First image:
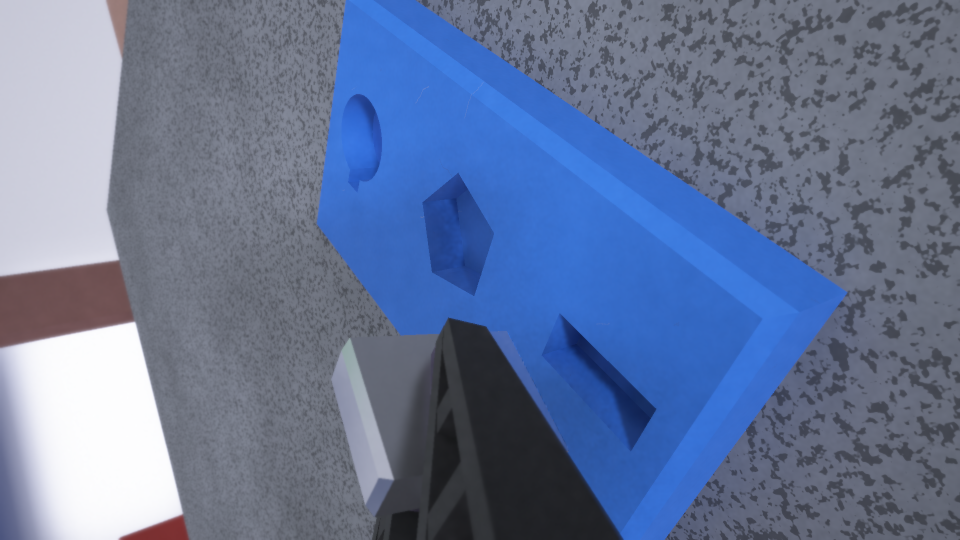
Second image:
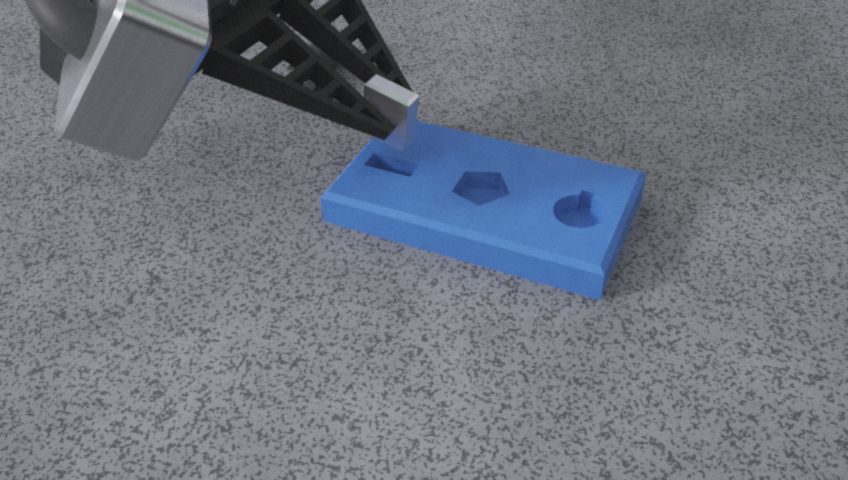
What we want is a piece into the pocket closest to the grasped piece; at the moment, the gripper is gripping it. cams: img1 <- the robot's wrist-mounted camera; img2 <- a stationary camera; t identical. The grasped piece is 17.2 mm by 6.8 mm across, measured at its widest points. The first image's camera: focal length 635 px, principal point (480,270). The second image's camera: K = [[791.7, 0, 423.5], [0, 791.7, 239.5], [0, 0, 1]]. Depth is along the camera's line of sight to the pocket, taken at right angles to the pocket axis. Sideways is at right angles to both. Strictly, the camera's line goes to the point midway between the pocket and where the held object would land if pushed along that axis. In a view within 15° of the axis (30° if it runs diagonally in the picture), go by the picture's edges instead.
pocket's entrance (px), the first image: (593,379)
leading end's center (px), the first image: (530,403)
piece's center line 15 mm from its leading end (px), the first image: (415,416)
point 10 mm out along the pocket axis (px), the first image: (538,401)
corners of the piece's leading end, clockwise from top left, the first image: (513,341), (567,446), (548,471), (498,366)
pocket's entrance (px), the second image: (391,164)
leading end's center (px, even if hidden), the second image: (387,137)
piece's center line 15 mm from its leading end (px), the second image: (390,104)
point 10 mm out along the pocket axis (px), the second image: (389,141)
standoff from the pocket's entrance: 12.0 mm
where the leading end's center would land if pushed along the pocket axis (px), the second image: (389,165)
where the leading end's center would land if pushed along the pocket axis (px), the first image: (598,377)
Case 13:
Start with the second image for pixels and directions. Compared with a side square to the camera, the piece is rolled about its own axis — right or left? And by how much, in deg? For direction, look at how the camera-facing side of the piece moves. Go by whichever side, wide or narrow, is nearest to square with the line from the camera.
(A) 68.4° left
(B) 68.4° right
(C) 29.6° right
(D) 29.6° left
D
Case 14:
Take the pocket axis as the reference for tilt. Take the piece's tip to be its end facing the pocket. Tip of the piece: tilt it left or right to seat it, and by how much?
Right by 7.4°
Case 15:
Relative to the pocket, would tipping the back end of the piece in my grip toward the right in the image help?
No
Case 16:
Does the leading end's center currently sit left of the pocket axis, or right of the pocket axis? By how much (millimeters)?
0.8 mm left
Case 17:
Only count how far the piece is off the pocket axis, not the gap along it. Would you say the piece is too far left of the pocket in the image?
Yes
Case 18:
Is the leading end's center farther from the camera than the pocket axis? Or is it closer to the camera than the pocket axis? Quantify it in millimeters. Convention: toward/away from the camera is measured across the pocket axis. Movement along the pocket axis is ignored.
0.6 mm closer
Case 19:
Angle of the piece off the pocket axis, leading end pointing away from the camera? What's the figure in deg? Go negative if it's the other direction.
9.3
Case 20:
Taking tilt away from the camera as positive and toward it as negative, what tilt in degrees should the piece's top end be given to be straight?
+9.3°
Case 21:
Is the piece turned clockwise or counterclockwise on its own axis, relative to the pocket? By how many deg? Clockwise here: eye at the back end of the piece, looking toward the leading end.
6.5° clockwise
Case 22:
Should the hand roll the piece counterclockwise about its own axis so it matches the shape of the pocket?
yes
